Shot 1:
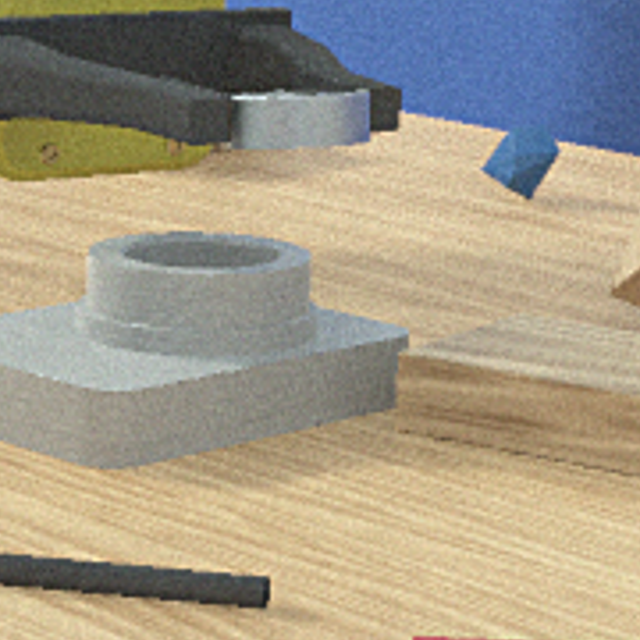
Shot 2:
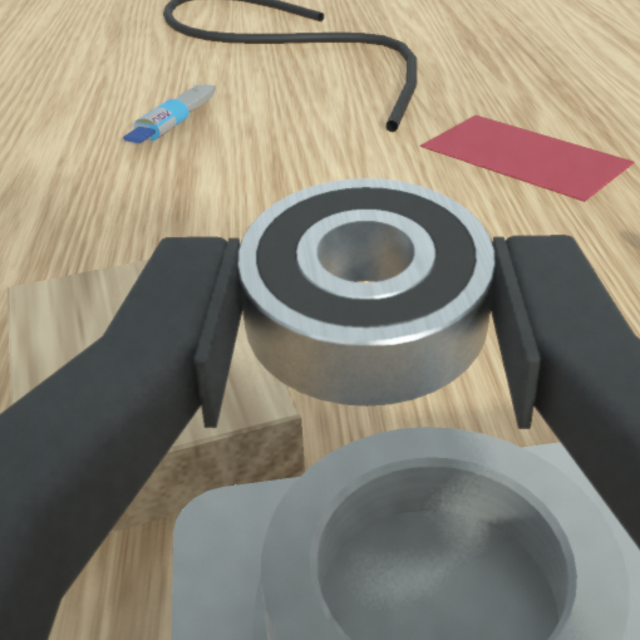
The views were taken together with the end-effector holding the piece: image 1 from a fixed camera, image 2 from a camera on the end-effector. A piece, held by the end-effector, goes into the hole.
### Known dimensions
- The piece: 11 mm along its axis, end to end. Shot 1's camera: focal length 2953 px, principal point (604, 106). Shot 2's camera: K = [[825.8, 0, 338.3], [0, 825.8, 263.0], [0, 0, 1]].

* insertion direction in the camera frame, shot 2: [0.02, 0.84, 0.55]
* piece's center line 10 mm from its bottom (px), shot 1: (291, 97)
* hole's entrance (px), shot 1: (200, 252)
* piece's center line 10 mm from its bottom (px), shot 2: (365, 255)
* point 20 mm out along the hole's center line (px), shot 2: (448, 449)
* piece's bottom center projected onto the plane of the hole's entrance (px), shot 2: (366, 448)
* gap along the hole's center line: 26.3 mm
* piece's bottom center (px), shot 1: (293, 144)
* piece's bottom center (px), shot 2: (366, 311)
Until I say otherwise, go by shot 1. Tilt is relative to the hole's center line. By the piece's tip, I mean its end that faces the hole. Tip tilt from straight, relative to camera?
6° toward the camera.
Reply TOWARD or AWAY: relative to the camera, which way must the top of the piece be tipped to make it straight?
TOWARD
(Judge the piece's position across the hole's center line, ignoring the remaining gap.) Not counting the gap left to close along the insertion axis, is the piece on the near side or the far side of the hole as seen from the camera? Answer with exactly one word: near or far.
near
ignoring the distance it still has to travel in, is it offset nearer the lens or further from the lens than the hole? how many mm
nearer the lens, 10.5 mm
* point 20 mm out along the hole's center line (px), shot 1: (203, 162)
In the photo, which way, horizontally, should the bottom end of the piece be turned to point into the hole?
Left
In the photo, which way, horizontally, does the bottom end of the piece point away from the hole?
Right
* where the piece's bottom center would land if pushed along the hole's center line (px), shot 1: (289, 264)
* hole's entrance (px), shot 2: (441, 555)
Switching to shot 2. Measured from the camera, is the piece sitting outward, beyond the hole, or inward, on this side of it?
Outward
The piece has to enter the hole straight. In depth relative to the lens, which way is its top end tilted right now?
Toward the lens
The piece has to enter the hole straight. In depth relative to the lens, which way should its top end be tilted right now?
Away from the lens
